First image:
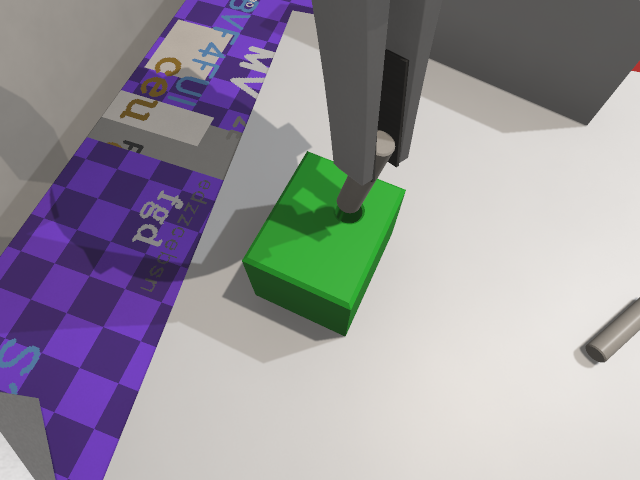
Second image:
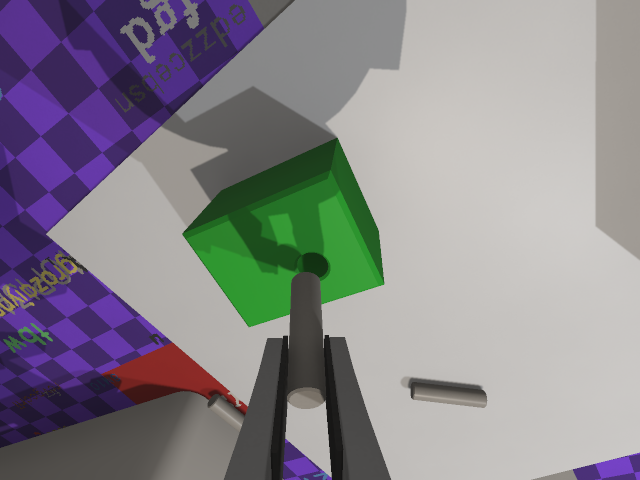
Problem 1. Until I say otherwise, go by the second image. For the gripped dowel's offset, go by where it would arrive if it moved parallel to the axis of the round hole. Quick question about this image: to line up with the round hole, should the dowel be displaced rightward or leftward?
It should be displaced rightward.
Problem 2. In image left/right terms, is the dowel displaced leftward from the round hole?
Yes
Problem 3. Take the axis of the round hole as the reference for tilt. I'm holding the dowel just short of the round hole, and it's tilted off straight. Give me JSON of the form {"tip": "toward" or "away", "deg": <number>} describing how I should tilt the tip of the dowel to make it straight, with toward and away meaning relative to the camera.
{"tip": "away", "deg": 7}
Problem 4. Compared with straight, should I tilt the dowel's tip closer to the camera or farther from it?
Farther from the camera.
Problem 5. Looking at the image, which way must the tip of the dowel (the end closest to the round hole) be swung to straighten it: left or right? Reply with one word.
right
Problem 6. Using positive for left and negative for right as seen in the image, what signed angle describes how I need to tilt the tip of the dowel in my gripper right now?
-9°
